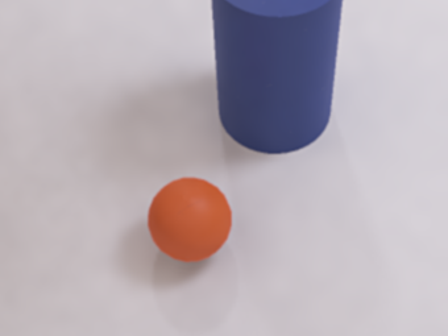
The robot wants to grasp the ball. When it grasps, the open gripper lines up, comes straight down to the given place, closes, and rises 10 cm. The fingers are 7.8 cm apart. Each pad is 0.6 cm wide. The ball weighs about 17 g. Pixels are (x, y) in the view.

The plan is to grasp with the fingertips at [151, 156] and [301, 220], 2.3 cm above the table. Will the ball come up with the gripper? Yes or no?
No
